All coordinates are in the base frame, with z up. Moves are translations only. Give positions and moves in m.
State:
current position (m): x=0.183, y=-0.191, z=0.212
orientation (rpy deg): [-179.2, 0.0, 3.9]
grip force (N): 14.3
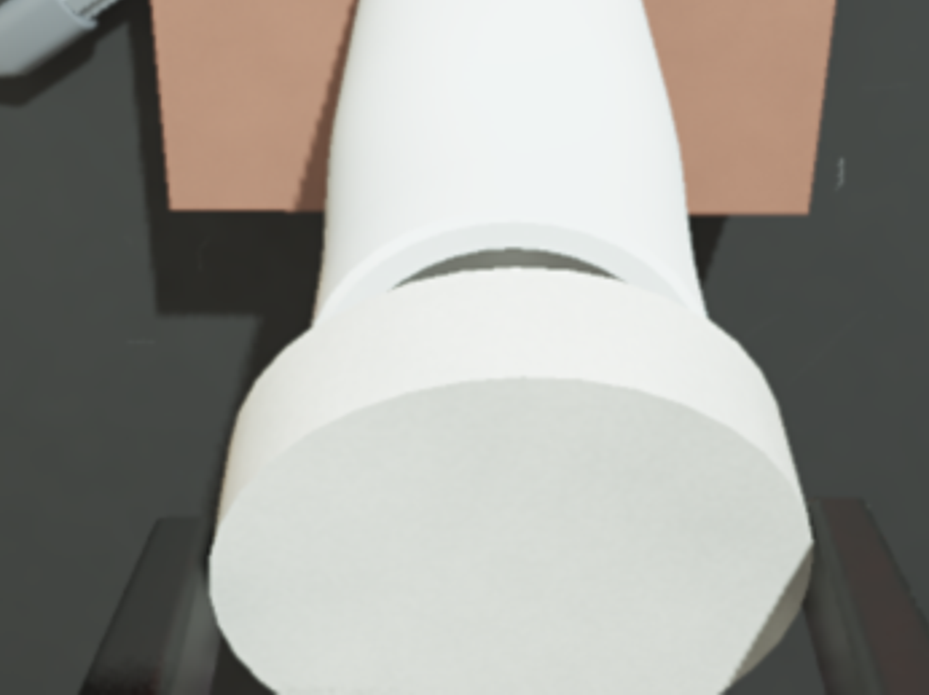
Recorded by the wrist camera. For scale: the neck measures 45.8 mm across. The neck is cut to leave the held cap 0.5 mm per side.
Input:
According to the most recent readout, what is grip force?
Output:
14.3 N

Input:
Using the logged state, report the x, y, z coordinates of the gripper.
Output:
x=0.183, y=-0.191, z=0.212

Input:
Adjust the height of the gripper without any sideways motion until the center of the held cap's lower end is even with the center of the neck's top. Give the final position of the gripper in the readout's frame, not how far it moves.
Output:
x=0.183, y=-0.191, z=0.192

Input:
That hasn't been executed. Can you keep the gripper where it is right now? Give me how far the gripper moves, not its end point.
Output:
x=0.000, y=0.000, z=0.000
